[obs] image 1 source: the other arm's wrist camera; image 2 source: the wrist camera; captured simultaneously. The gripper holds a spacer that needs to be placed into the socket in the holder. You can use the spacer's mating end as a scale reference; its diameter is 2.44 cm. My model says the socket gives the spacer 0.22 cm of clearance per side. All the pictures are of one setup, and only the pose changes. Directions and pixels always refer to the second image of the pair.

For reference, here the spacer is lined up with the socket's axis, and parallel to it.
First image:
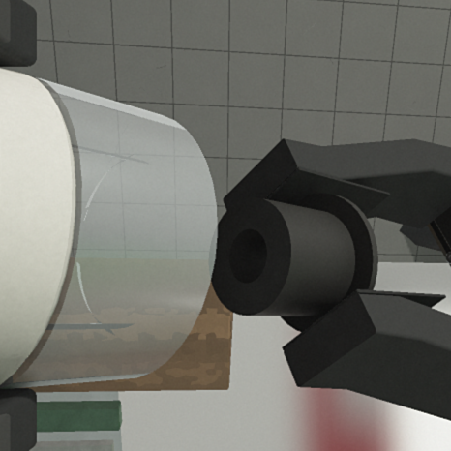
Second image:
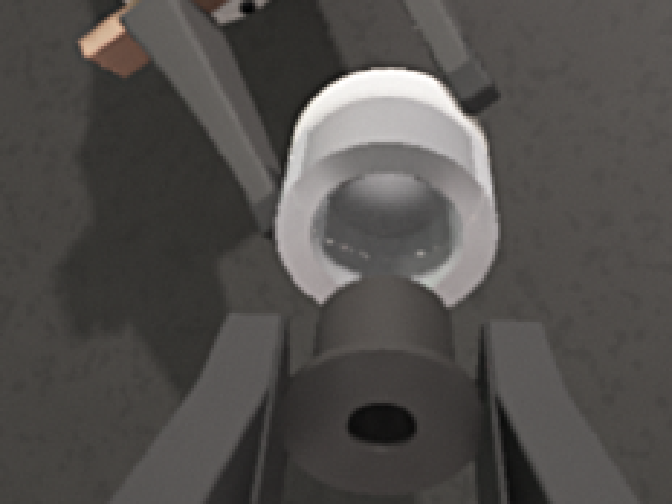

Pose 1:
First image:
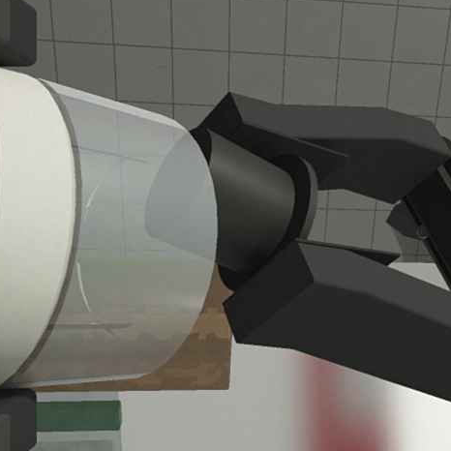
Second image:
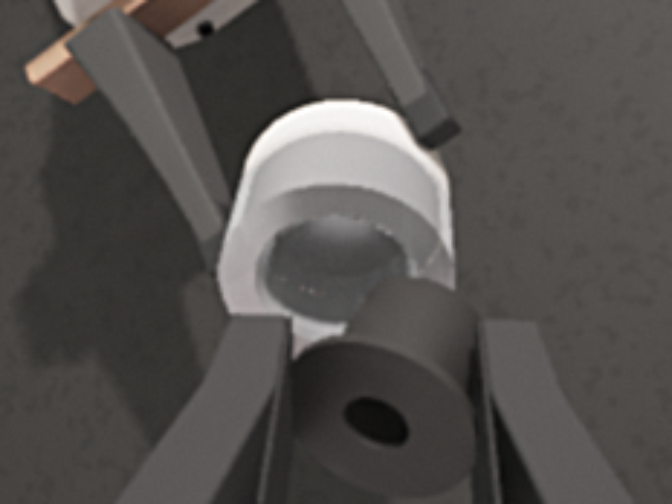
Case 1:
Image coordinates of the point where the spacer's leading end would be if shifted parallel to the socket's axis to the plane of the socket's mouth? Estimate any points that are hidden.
(420, 280)

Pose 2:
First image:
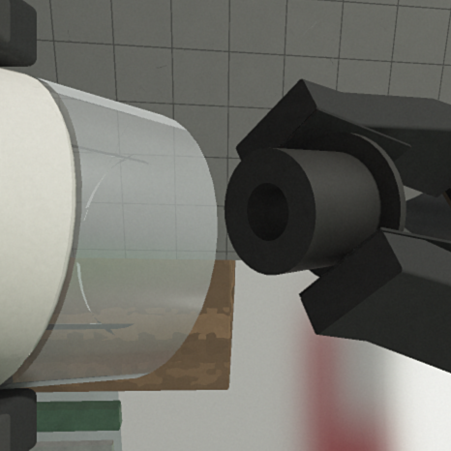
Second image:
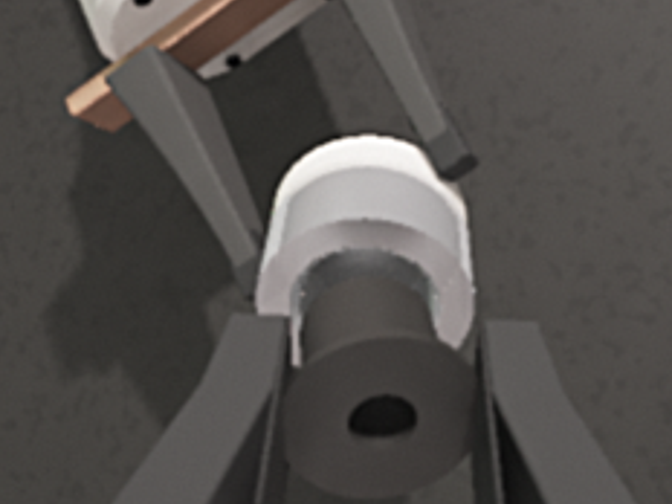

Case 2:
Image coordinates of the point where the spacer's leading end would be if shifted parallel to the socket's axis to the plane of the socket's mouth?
(370, 258)

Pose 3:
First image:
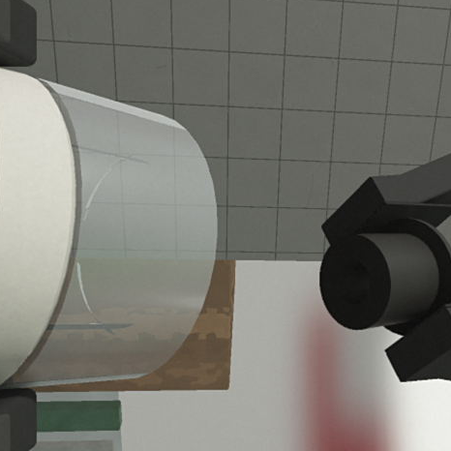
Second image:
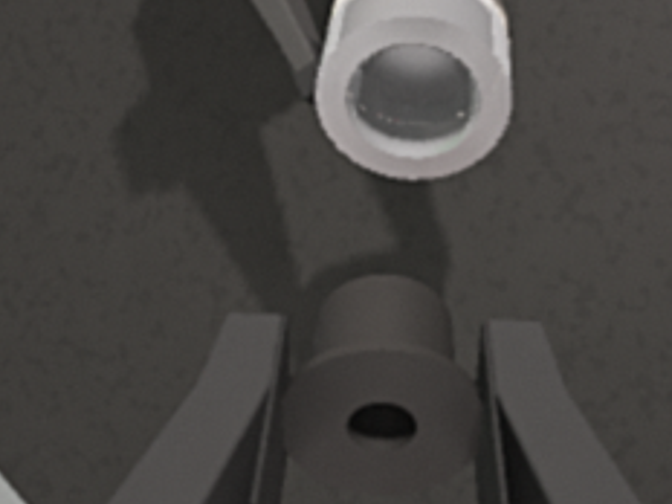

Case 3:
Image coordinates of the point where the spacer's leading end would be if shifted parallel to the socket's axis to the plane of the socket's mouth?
(403, 114)

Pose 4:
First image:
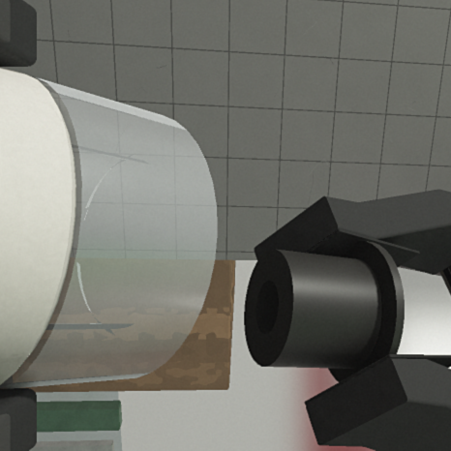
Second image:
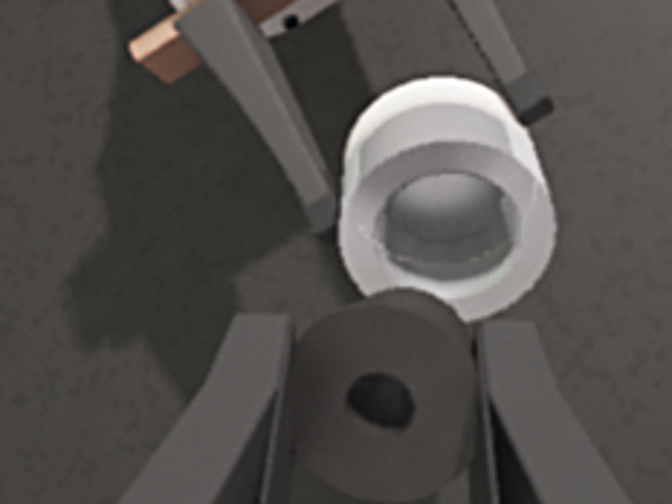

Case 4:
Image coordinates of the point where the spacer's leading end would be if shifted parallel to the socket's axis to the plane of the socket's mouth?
(401, 252)

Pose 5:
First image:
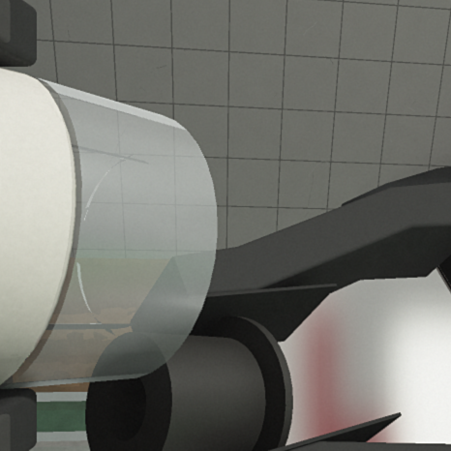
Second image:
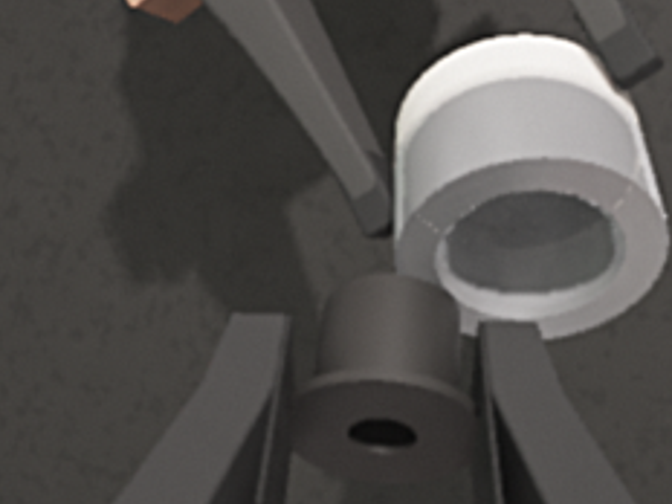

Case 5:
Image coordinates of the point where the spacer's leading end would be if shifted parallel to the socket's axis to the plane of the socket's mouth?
(392, 311)
